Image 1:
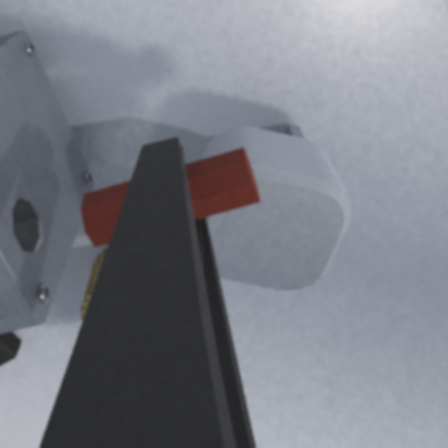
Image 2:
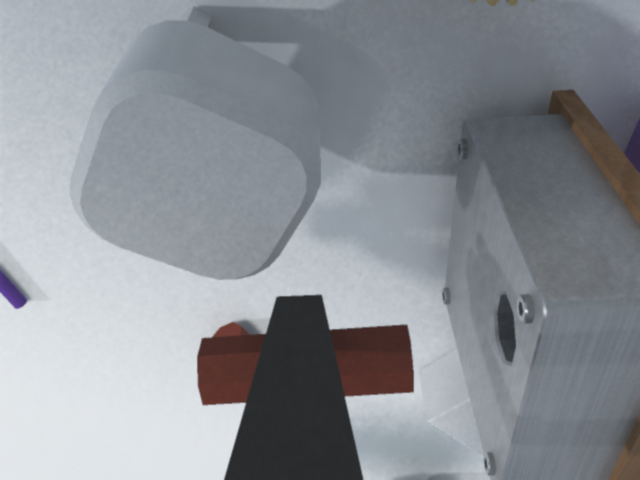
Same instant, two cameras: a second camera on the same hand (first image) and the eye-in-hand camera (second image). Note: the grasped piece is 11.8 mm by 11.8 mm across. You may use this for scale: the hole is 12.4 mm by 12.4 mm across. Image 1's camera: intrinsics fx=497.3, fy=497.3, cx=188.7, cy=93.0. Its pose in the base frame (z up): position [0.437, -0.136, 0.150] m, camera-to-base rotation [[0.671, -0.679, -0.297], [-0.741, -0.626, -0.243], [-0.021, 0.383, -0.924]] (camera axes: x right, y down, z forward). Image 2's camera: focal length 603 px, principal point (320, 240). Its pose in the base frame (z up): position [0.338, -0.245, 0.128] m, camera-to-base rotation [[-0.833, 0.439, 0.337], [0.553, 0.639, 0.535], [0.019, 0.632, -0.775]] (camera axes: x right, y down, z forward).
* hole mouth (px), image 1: (28, 224)
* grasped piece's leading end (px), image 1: (93, 219)
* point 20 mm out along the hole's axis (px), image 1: (105, 204)
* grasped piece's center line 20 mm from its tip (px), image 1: (177, 196)
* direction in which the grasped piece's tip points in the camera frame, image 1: [-0.95, 0.30, 0.14]
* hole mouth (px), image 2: (504, 328)
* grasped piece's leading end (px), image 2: (409, 358)
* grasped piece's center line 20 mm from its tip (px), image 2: (298, 365)
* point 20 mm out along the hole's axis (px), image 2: (396, 333)
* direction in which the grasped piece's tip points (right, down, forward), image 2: [1.00, -0.07, -0.04]
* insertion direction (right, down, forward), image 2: [1.00, -0.05, -0.02]
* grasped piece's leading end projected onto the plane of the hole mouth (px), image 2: (511, 353)
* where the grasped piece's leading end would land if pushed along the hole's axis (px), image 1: (19, 238)
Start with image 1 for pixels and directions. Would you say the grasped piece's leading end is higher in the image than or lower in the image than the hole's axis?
lower
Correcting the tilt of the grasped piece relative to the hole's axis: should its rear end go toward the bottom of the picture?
yes
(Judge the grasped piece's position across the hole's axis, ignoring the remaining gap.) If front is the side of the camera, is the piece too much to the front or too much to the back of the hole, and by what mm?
Too much to the front, 5 mm.
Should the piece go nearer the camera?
No
